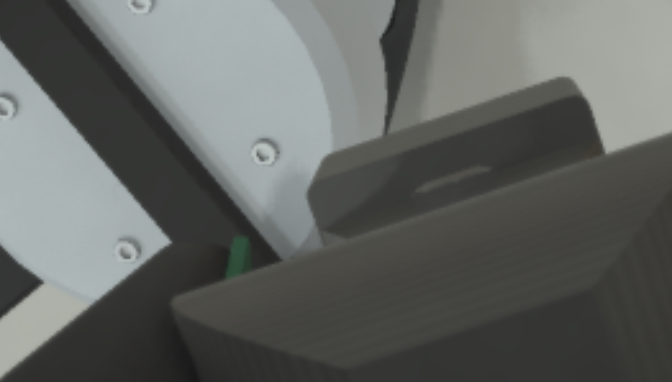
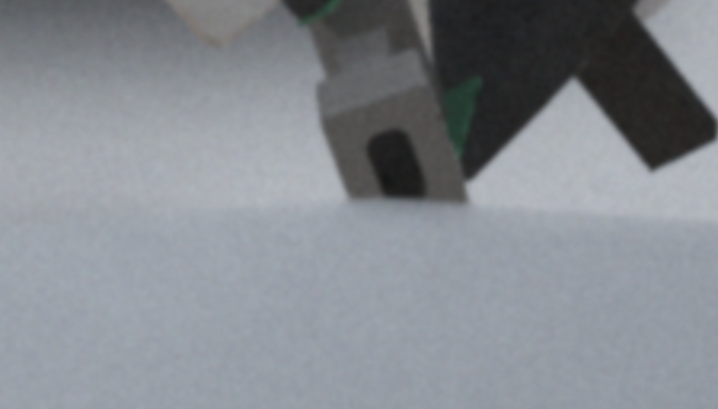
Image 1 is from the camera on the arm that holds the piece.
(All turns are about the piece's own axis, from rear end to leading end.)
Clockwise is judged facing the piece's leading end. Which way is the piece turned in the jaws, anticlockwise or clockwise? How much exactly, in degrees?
18° clockwise

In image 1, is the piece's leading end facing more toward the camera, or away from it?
away

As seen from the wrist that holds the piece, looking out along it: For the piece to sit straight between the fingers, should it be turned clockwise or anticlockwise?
clockwise
